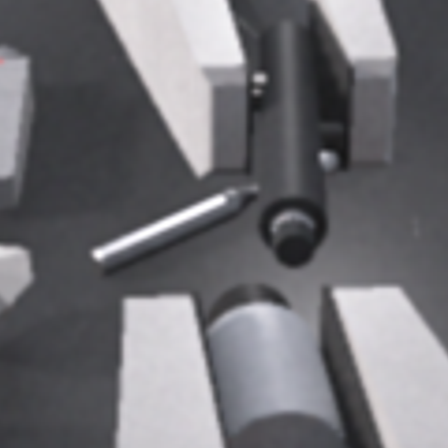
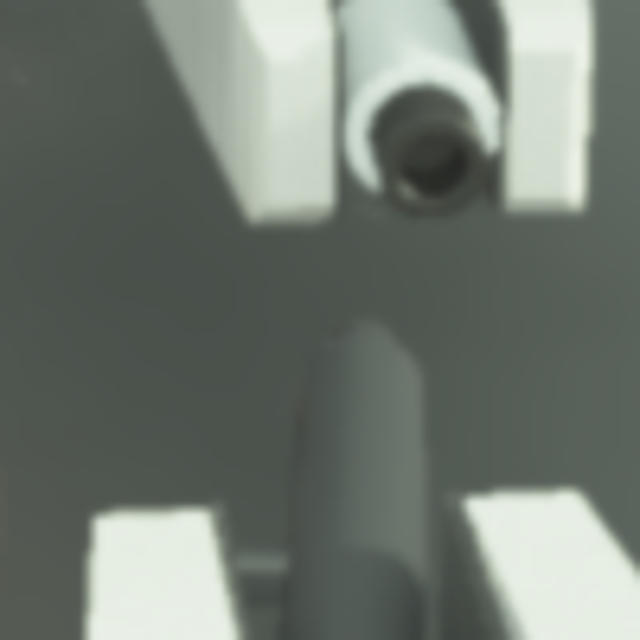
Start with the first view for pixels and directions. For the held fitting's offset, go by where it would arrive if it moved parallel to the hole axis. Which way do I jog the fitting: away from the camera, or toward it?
toward
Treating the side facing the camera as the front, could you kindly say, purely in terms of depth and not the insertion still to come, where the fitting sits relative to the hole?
Behind it
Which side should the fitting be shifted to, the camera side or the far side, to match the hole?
The camera side, 6.0 mm.
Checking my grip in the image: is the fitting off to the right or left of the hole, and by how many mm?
Right, 6.5 mm
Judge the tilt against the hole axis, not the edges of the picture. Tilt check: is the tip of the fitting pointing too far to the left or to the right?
left
